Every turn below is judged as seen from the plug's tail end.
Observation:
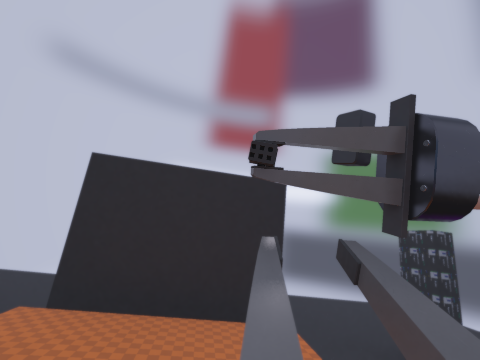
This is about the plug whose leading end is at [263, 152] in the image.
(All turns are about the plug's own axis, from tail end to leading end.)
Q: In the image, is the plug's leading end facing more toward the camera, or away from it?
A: toward
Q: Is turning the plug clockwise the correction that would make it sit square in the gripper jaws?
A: yes
